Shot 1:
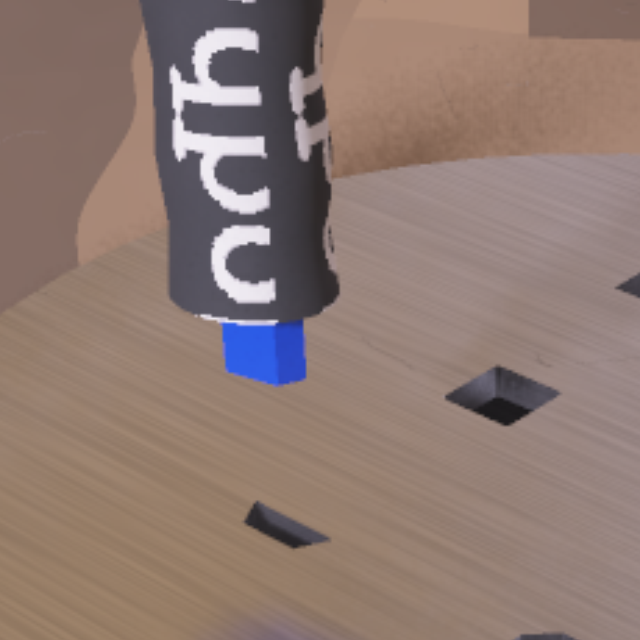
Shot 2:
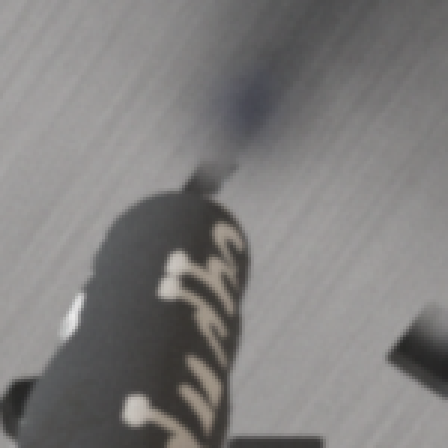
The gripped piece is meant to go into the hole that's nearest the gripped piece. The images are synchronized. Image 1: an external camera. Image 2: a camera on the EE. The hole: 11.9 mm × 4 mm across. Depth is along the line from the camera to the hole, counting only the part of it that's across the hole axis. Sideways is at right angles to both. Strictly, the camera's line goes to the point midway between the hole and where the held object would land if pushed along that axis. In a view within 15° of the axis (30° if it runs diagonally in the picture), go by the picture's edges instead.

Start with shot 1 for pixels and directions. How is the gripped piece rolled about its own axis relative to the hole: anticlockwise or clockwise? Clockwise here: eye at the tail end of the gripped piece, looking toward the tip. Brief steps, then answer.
Across its tip, its midline runs from (226, 364) to (295, 384)
Matched to the hole, that would run from (230, 362) to (291, 386)
So it's rolled about 7° anticlockwise
Answer: anticlockwise
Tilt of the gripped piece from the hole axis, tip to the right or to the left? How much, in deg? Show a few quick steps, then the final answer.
Tip at (260, 374)
30 mm back along its center line: (238, 90)
If it were straight, that would be at (239, 100)
The difference has a component of 0.1 px to the left
At about 10.5 px/mm, that's 0.1 / 10.5 = 0.0 mm
Its tail end leans asin(0.0 / 30) = 0° that way
Answer: 0 degrees
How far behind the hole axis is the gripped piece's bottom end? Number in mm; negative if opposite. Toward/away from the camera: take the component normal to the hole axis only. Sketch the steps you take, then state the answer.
Shot 1: tip at (260, 374), hole at (281, 527)
Shot 2: tip at (180, 240), hole at (199, 191)
Let g be the gap along the axis, d the offset away from shot 1's camera, and s the offset to the right in shot 1
s ≈ -0.9 mm
In shot 1 it looks 16.0 mm out along the axis: 0.83 g + 0.56 d = 16.0
In shot 2 it looks 5.6 mm out along the axis: 0.39 g - 0.59 d + 0.71 s = 5.6
Solving: g = 18.3 mm, d = 1.5 mm
Answer: 1.5
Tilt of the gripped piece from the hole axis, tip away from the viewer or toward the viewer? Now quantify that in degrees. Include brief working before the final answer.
If it were straight, the gripped piece would be seen about 60° from end-on
It's seen about 65° from end-on
Its tail end leans 65 - 60 = 5° away from the viewer, so its tip points toward the viewer
Answer: toward, 5 degrees
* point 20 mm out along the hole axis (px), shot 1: (269, 366)
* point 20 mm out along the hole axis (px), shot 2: (166, 256)
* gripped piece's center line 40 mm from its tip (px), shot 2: (125, 429)
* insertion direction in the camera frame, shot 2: [-0.02, -0.20, 0.98]
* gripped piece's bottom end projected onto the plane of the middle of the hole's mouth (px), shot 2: (209, 182)
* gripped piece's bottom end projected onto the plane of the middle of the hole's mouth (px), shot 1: (271, 520)
